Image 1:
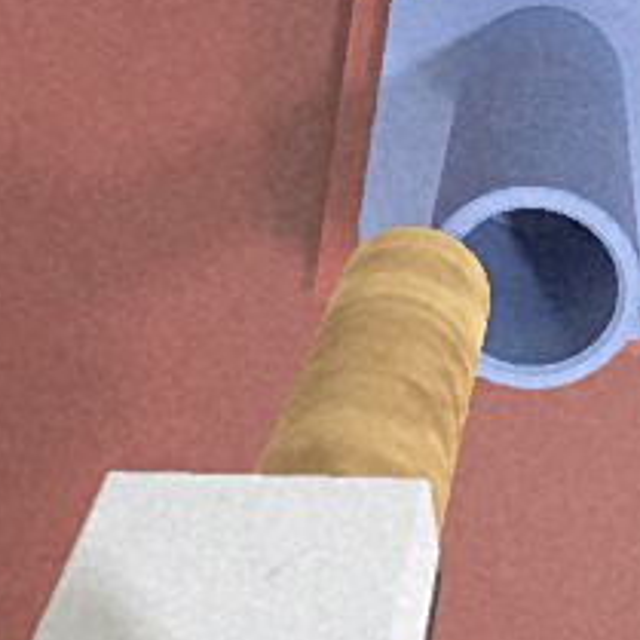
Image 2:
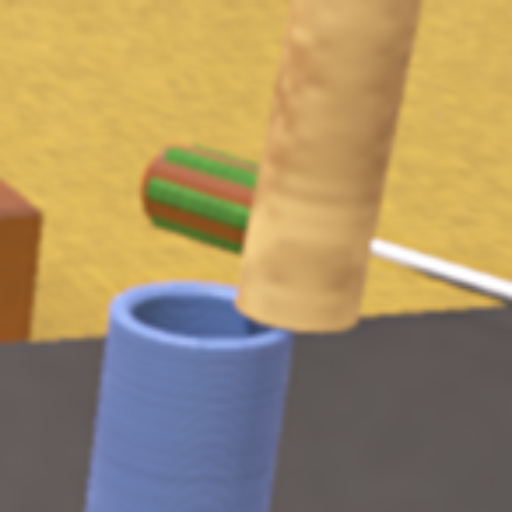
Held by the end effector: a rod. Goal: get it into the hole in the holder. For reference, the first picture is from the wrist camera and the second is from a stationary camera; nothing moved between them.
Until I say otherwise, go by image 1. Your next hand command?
Swing the rod's rear end 3° right, pivoting on its leading end. Move the rod 1.3 cm right and 0.2 cm to the near side. Then guide it straight in.
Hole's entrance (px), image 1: [531, 292]
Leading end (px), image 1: [415, 296]
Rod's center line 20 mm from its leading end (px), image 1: [387, 379]
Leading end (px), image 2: [296, 309]
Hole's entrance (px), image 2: [202, 312]
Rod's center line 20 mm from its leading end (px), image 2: [323, 169]
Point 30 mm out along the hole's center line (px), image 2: [231, 99]
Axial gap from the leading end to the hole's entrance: 0.1 cm
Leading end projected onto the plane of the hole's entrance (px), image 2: [295, 313]
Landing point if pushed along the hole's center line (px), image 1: [415, 293]
